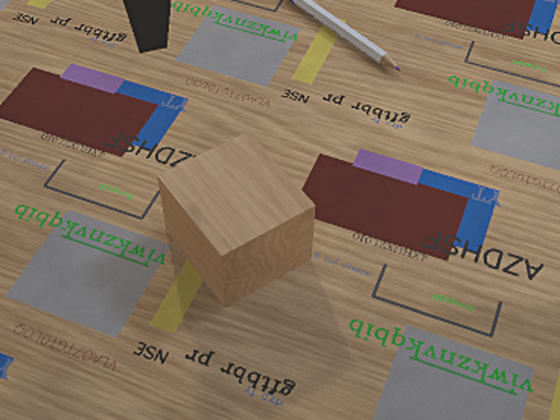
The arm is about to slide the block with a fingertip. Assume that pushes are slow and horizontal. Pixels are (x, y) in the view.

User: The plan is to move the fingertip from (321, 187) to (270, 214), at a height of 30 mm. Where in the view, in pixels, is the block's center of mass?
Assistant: (236, 218)

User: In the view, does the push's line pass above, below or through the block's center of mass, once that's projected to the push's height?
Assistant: Below it

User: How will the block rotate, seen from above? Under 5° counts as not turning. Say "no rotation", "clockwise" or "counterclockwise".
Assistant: clockwise
